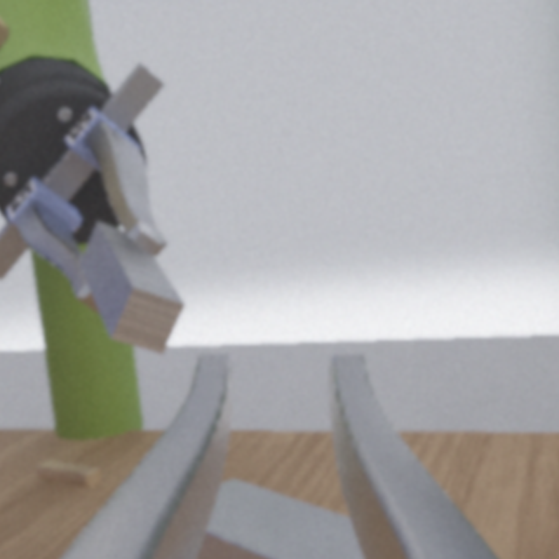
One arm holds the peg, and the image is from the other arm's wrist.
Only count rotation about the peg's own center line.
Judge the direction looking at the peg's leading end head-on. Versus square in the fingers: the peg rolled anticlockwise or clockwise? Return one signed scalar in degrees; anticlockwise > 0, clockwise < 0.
17
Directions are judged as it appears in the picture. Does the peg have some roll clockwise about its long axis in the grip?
no
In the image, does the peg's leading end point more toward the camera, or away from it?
toward
